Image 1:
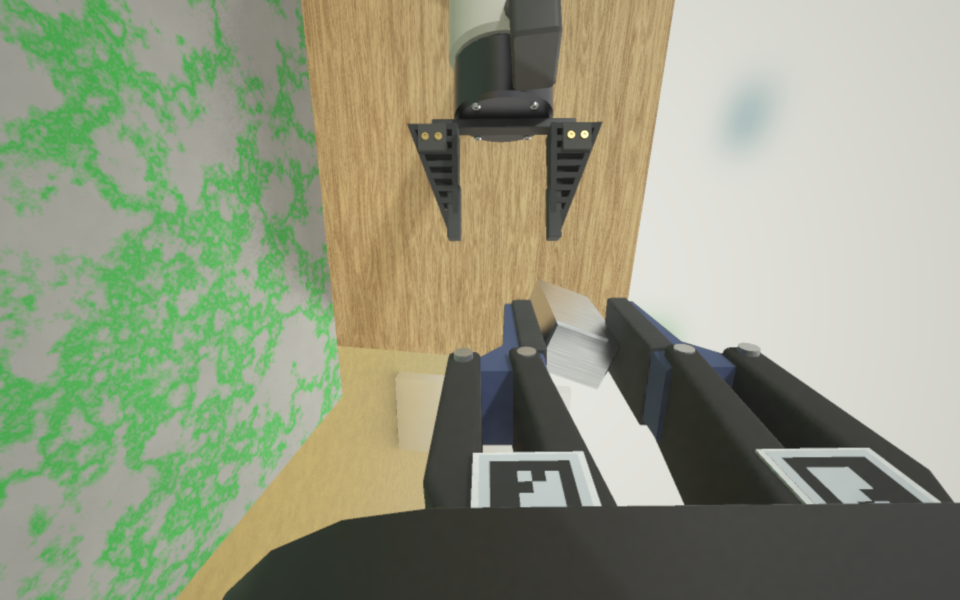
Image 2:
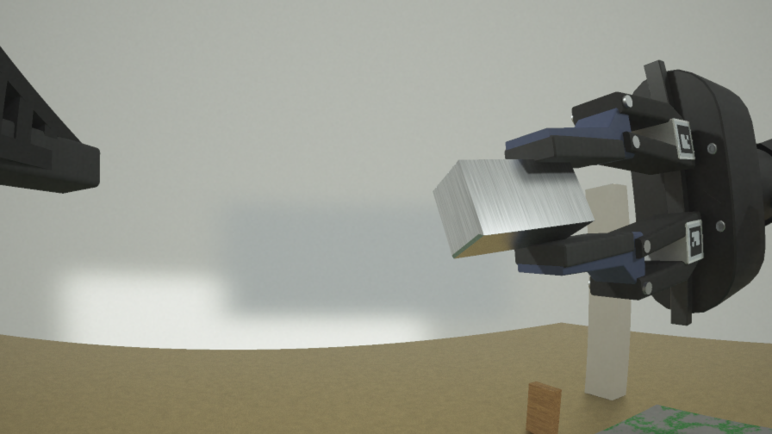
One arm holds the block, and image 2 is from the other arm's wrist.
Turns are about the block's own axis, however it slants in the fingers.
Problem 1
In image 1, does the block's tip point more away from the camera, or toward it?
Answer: away

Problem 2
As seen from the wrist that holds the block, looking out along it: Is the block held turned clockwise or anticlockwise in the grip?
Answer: clockwise

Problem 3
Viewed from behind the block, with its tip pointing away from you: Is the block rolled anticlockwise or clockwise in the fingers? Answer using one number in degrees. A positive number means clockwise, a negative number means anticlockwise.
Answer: +22
